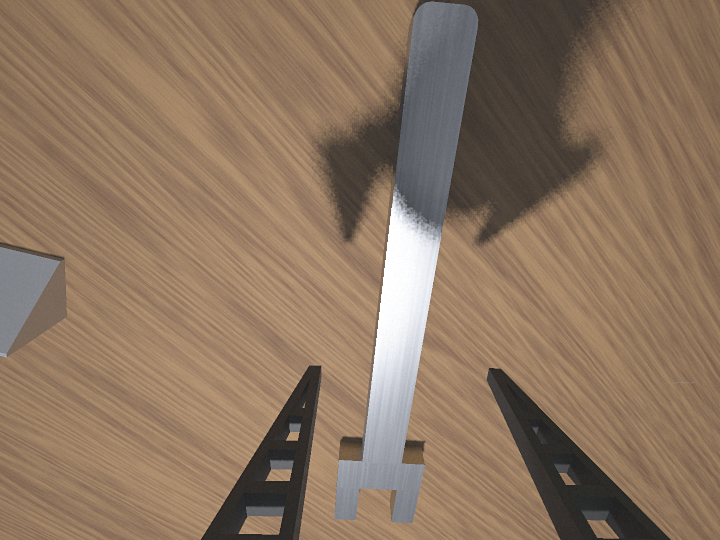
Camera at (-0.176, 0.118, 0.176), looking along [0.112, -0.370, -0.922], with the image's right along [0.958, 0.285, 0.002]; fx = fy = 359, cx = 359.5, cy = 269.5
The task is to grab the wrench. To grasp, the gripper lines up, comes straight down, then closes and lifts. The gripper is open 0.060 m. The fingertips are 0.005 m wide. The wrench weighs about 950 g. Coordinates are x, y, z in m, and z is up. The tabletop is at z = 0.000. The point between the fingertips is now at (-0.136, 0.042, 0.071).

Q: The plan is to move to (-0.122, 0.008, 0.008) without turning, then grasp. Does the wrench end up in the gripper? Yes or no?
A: Yes

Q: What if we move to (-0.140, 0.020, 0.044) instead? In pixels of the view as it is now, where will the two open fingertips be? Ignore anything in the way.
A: (305, 369) and (438, 371)

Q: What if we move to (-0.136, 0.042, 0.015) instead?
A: (332, 299) and (451, 301)

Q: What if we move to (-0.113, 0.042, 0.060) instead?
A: (381, 367) and (533, 369)

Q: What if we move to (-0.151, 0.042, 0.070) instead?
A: (280, 359) and (447, 362)
